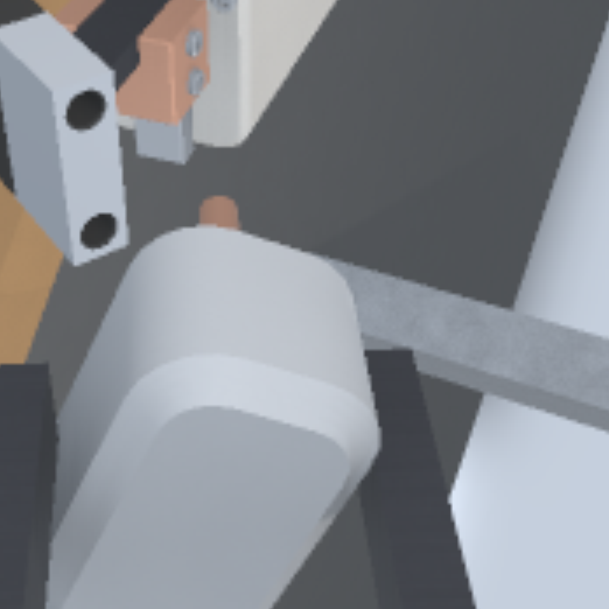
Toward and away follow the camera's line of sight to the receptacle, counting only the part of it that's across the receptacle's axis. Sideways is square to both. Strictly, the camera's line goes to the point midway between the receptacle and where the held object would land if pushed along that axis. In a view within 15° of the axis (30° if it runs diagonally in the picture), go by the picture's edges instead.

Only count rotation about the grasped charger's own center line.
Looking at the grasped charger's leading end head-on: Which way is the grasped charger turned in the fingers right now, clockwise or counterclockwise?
Counterclockwise
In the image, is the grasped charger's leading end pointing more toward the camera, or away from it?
Away
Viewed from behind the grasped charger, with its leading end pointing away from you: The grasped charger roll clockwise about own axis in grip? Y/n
Yes
